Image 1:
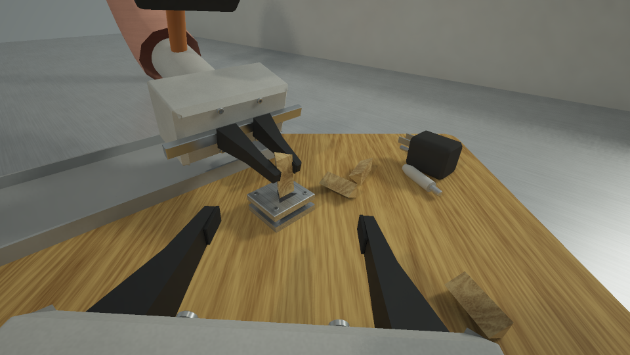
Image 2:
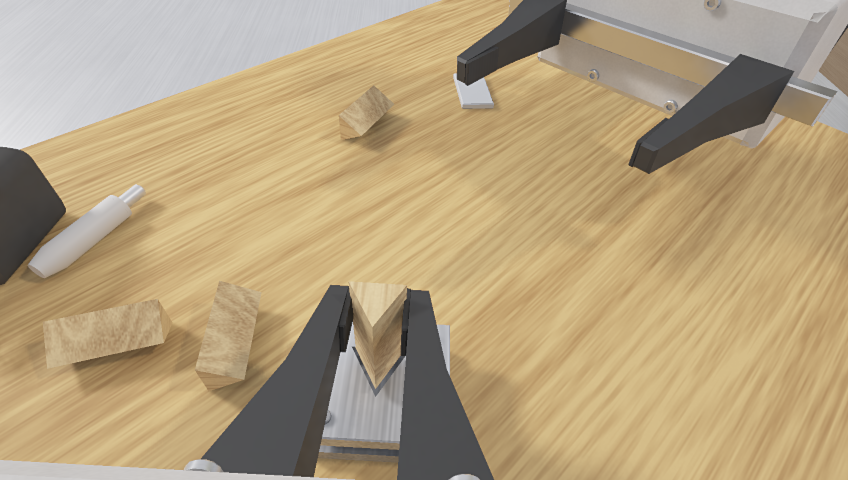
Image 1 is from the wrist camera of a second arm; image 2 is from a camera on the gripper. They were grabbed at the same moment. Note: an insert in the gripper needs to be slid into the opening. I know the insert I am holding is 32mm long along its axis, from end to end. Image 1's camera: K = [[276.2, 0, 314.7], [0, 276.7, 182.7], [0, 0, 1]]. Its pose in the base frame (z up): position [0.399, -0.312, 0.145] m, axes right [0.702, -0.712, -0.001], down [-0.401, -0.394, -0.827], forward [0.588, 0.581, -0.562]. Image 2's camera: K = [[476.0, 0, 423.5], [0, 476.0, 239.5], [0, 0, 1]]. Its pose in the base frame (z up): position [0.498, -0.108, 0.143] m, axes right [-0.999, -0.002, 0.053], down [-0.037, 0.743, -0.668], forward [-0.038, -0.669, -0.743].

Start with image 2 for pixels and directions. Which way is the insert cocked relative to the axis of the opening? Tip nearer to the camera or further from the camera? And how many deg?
0 deg
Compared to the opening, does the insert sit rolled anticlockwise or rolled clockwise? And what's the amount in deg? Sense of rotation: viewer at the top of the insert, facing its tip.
0 deg
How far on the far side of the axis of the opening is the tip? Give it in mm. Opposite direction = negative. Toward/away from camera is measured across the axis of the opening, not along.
-0.8
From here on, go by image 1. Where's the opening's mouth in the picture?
[284, 195]
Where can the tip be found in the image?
[283, 192]
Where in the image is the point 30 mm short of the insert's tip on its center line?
[281, 158]
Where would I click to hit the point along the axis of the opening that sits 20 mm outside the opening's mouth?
[282, 173]
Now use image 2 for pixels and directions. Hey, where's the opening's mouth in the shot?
[379, 363]
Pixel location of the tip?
[378, 361]
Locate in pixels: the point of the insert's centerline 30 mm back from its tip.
[376, 301]
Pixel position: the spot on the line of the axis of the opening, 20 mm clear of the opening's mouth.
[377, 327]
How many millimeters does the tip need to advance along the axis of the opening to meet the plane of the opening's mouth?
2.6 mm
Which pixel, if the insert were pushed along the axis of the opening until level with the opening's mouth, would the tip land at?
[378, 366]
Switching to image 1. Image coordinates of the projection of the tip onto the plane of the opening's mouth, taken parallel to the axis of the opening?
[284, 194]
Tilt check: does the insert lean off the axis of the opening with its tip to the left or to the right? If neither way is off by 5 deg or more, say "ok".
ok
